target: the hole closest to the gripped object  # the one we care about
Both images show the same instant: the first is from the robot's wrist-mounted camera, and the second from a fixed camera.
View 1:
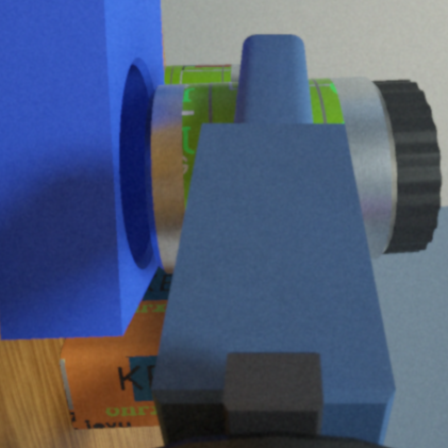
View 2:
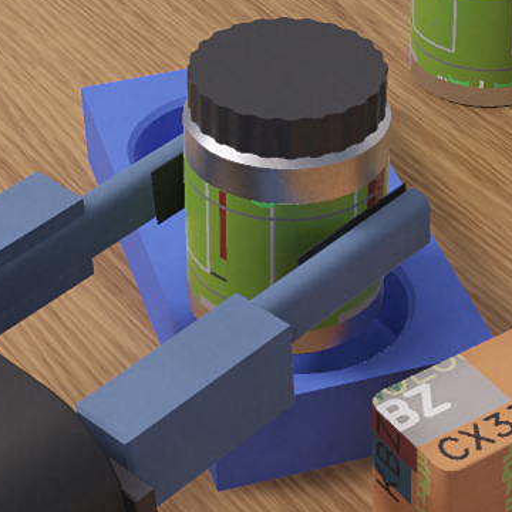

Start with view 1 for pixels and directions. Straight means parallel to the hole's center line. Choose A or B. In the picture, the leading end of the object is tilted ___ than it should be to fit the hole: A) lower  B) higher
A
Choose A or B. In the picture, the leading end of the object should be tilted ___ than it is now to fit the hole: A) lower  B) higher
B
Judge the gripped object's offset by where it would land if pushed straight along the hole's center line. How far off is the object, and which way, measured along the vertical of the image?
5.0 mm toward the bottom
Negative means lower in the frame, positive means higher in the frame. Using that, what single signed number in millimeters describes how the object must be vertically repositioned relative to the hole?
+5.0 mm
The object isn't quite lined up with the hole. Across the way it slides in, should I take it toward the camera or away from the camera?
away
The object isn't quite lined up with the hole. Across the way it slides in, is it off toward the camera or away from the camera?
toward
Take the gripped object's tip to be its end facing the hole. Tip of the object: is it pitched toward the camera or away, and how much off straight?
Toward, 2°
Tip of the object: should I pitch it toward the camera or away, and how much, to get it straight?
Away, 2°
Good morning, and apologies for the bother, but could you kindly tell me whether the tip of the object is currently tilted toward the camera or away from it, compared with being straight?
Toward
